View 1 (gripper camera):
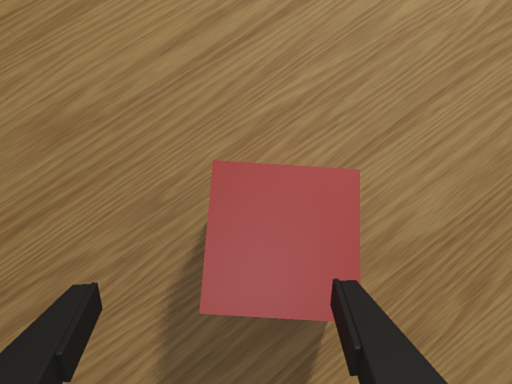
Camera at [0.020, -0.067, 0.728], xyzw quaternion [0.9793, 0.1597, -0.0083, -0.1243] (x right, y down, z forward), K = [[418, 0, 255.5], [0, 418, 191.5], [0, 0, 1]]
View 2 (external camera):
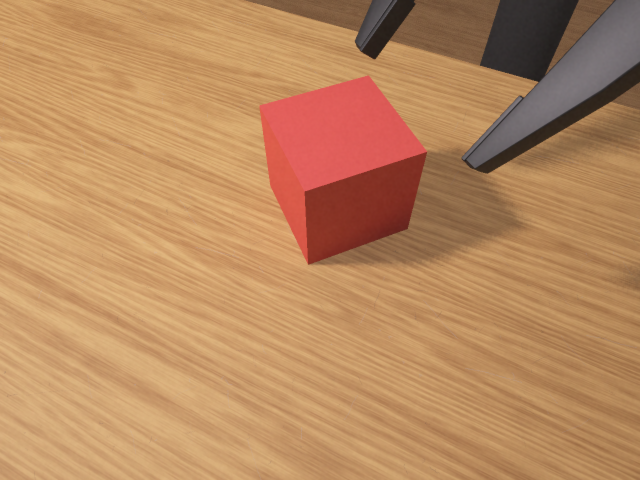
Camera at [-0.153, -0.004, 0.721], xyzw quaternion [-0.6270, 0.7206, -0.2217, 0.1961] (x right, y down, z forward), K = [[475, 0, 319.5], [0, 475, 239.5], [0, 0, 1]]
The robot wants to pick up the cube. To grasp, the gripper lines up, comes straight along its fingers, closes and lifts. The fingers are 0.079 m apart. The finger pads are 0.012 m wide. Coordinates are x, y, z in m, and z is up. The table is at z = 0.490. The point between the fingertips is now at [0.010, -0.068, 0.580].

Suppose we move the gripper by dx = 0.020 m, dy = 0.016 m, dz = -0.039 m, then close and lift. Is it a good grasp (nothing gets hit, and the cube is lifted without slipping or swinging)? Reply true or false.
true
